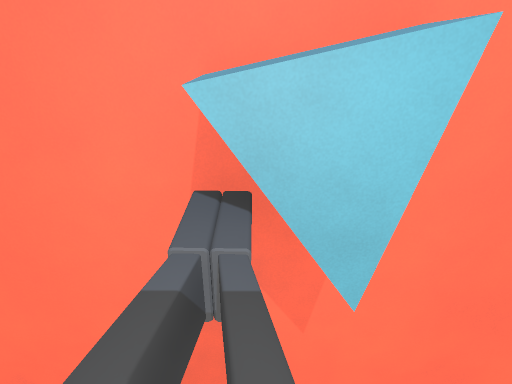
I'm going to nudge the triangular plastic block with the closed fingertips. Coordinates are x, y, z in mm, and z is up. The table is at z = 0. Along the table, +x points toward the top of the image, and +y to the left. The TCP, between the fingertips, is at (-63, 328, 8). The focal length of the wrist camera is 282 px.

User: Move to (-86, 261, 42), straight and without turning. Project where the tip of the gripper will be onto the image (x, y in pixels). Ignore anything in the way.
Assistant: (444, 352)

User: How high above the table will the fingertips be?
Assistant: 42 mm

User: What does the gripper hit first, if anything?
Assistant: The triangular plastic block

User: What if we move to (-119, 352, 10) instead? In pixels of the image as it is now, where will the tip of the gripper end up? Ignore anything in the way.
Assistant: (174, 331)

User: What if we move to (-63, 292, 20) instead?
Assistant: (332, 241)

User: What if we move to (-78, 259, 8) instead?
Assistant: (404, 254)

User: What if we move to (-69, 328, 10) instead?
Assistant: (223, 238)
